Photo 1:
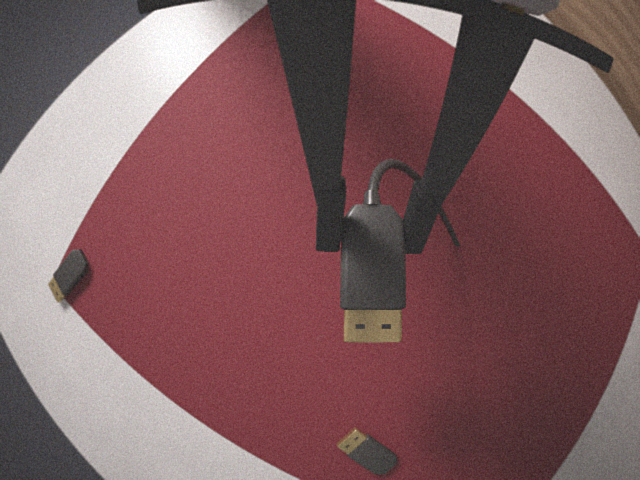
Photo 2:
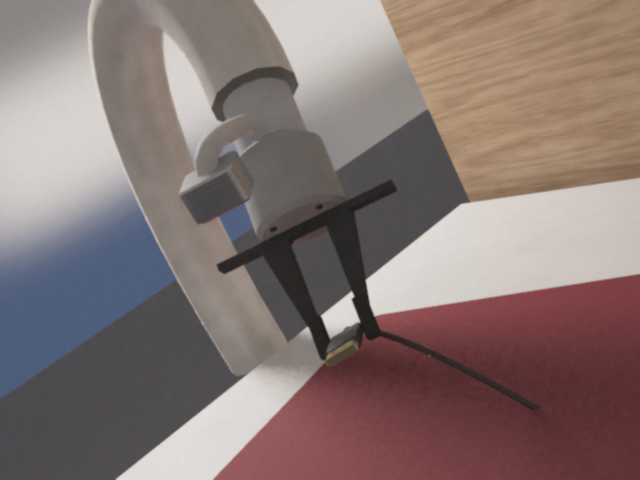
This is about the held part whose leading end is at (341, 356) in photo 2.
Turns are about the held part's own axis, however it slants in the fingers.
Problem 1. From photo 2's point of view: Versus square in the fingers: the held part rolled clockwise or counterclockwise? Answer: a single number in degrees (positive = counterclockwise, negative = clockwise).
7
